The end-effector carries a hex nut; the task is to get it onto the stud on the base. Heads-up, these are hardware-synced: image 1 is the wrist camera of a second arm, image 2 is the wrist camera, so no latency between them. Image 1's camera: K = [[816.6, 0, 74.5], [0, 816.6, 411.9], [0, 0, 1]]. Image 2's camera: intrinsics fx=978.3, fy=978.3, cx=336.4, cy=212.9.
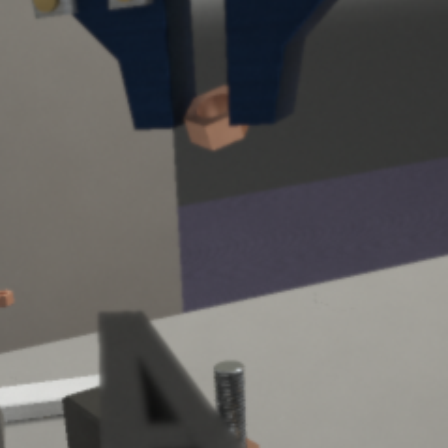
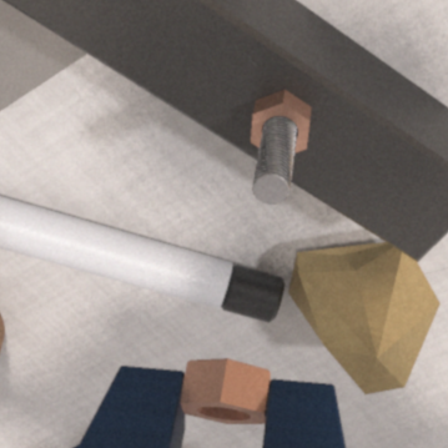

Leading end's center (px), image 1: (222, 130)
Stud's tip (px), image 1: (229, 366)
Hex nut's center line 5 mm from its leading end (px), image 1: (214, 106)
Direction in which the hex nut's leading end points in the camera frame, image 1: [0.38, 0.58, 0.72]
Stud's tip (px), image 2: (270, 190)
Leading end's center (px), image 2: (230, 370)
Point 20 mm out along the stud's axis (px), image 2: (258, 271)
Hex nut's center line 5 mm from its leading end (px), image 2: (223, 412)
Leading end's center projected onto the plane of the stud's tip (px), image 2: (264, 171)
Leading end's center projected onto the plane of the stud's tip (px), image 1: (229, 359)

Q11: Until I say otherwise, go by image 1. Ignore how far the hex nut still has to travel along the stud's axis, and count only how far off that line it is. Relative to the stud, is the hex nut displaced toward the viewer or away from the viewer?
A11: Away from the viewer

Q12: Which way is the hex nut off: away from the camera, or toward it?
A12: away

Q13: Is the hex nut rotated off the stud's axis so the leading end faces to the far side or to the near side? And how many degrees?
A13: Far side, 27 degrees

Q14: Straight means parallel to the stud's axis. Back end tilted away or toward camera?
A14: toward
